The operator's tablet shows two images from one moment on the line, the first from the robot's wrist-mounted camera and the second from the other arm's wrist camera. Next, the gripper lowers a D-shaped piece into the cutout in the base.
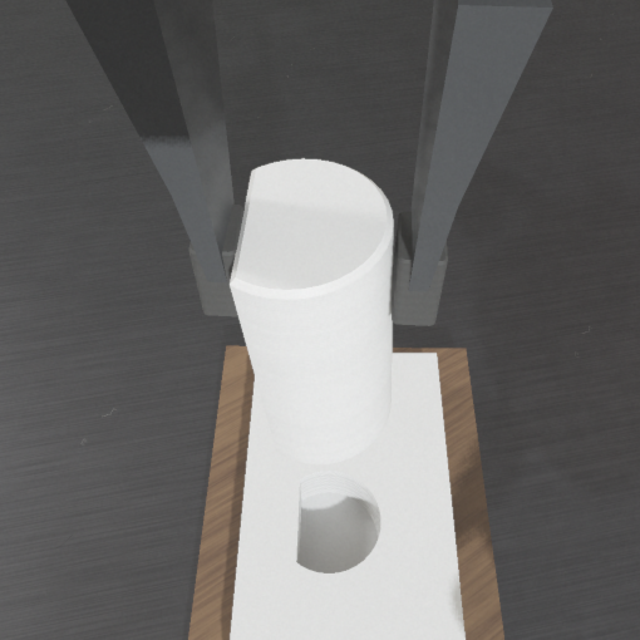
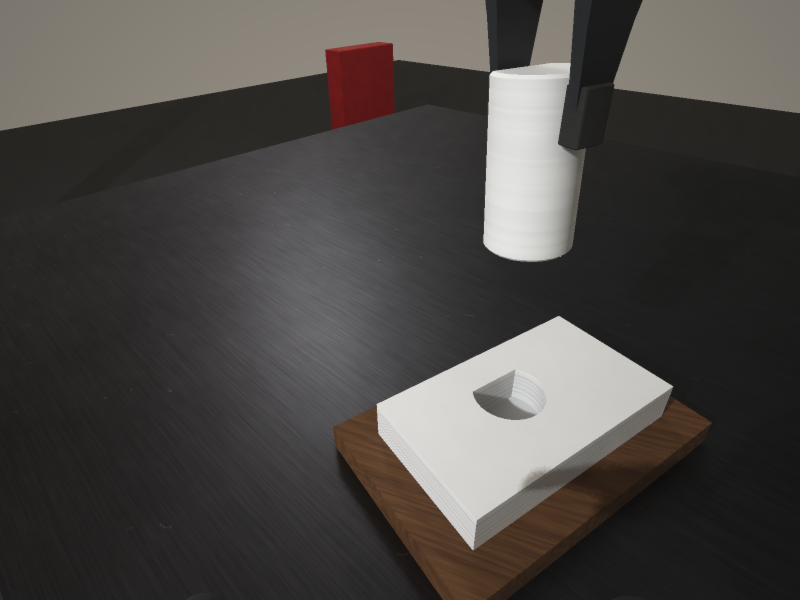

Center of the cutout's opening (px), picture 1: (328,519)
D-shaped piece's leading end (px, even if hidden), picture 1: (321,402)
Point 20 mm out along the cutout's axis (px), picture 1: (328,498)
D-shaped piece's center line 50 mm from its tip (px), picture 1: (304,281)
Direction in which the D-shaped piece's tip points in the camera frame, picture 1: [0.07, 0.62, 0.78]
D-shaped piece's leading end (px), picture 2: (526,243)
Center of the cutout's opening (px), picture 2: (509,392)
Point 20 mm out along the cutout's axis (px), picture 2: (513,363)
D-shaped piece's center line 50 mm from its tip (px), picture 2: (537,121)
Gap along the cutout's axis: 86.2 mm
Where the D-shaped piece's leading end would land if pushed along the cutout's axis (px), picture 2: (506,390)
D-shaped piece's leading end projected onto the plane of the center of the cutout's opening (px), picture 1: (324,521)
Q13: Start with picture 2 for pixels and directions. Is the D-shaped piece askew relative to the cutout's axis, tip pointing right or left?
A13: Right
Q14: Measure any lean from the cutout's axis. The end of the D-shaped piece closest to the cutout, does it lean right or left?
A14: It leans right.
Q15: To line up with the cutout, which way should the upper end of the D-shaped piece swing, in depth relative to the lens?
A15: Toward the lens
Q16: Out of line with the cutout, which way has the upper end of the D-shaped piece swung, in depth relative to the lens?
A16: Away from the lens
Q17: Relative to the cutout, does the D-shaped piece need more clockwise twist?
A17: No.
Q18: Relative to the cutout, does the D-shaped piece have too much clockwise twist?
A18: Yes.
